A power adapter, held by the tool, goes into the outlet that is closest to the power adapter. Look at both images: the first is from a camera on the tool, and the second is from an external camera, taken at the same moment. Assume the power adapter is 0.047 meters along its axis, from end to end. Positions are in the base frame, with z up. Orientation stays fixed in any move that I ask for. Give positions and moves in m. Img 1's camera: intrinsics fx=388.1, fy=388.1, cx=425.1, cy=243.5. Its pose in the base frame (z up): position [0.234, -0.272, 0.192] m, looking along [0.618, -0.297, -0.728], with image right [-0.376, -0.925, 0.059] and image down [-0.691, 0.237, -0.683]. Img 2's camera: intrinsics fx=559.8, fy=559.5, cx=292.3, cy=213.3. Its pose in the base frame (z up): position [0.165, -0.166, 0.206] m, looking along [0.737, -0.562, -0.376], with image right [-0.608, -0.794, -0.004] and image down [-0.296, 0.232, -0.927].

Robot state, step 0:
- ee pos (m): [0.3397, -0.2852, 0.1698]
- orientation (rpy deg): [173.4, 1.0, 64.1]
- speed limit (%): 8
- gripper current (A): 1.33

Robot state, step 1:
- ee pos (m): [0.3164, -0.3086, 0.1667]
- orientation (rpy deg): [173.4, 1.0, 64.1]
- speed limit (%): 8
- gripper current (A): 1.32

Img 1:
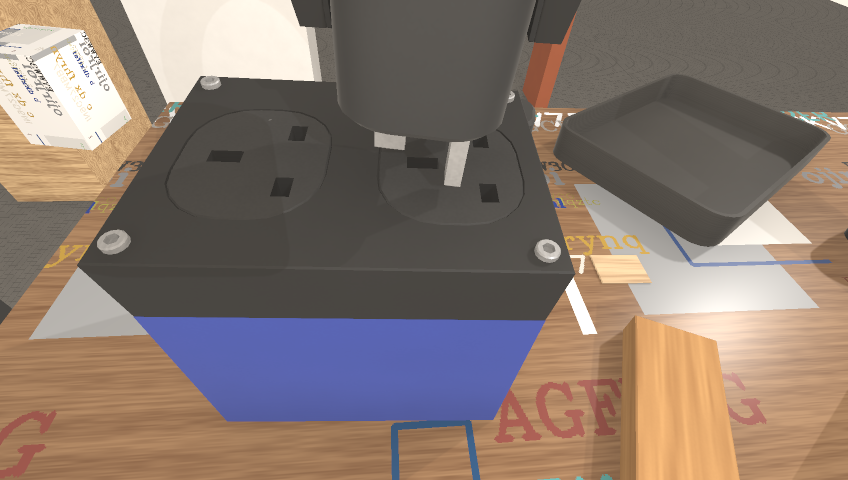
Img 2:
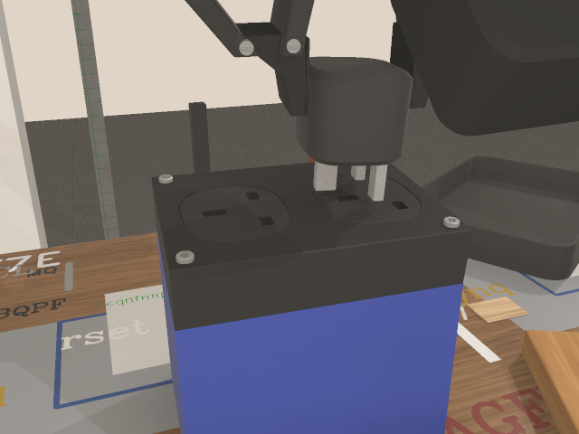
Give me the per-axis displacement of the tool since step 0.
[-0.0233, -0.0234, -0.0031]
